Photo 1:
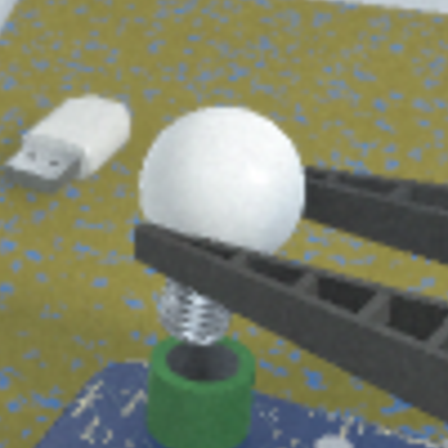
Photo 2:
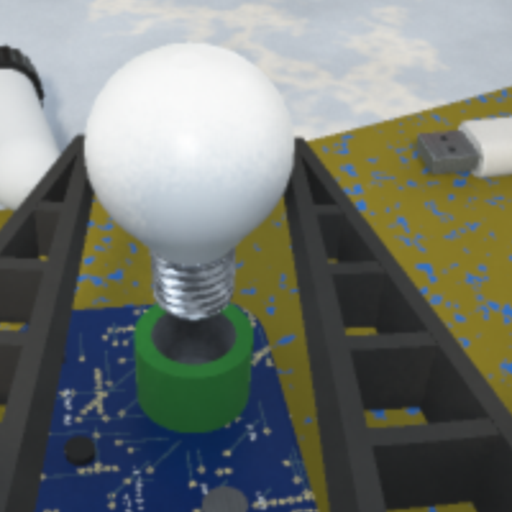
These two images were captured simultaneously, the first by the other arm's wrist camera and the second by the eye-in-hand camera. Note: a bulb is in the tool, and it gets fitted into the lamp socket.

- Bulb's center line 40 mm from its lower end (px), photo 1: [237, 121]
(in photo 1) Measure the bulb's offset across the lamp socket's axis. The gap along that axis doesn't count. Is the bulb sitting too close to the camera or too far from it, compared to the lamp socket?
Too far
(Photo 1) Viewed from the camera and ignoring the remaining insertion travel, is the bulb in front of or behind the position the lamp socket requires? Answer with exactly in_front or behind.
behind
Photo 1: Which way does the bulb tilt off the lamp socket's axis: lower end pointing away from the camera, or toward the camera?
Away
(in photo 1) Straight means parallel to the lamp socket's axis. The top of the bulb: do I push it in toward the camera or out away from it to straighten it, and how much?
Out away from the camera, 5 degrees
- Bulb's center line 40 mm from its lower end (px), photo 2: [186, 61]
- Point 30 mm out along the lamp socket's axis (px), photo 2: [195, 167]
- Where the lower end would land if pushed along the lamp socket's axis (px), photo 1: [190, 356]
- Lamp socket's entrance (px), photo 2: [193, 334]
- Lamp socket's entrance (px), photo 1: [203, 361]
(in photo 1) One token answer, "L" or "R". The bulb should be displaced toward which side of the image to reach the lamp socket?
R
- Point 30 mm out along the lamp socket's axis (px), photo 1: [216, 205]
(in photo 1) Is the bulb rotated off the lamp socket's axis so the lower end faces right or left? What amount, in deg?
Left, 6 degrees
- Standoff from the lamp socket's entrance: 6.8 mm
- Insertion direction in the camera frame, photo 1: [-0.09, 0.90, 0.43]
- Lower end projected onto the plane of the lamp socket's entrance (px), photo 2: [193, 323]
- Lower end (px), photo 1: [193, 322]
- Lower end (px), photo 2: [194, 290]
